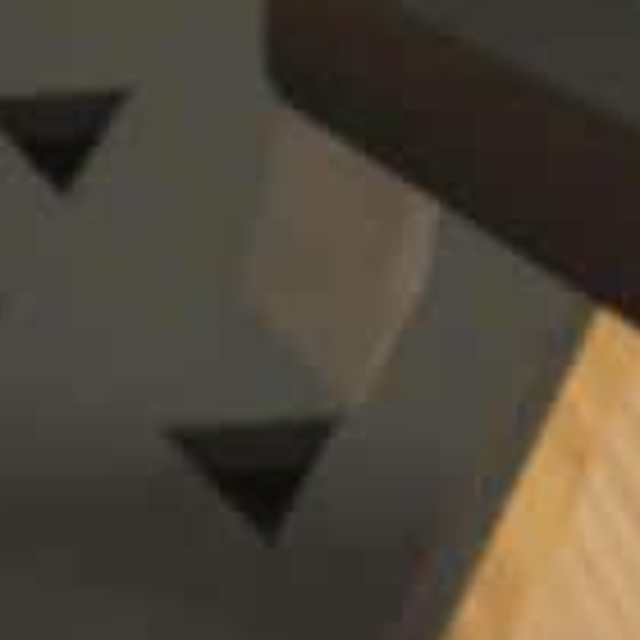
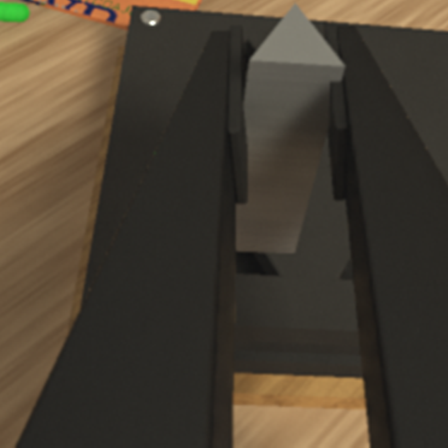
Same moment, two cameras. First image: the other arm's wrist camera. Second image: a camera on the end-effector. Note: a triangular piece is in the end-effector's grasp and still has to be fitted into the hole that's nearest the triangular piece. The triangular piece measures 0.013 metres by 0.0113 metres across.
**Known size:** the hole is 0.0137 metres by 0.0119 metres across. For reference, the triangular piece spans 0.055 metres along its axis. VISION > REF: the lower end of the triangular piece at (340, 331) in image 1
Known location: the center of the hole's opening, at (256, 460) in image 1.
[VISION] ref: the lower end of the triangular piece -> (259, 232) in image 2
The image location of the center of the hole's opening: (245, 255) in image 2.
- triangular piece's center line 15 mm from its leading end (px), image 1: (372, 197)
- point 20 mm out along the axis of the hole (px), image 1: (269, 281)
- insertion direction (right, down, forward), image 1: [0.00, 0.71, 0.70]
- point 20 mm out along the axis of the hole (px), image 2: (256, 196)
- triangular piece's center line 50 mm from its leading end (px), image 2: (292, 62)
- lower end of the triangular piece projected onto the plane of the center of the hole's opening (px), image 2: (249, 279)
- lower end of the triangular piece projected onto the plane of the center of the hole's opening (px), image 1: (327, 476)

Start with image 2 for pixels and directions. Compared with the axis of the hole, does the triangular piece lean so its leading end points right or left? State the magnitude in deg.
0°

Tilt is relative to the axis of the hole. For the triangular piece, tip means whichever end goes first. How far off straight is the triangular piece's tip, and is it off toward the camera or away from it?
6°, away from the camera

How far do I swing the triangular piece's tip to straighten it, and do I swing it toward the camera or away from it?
6°, toward the camera

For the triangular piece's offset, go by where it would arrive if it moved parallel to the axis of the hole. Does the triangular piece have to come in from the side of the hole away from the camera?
No

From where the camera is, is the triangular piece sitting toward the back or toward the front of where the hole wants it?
front

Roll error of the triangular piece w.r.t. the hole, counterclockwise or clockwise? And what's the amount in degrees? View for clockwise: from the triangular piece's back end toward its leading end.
0°

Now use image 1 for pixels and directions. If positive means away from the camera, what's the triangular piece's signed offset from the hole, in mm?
-0.9 mm

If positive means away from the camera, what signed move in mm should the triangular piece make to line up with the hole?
+0.9 mm

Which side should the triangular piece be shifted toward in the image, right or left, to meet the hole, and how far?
Left, 5.4 mm

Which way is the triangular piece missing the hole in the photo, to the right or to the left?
It's missing it to the right.

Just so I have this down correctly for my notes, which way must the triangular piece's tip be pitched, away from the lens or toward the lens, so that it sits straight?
Toward
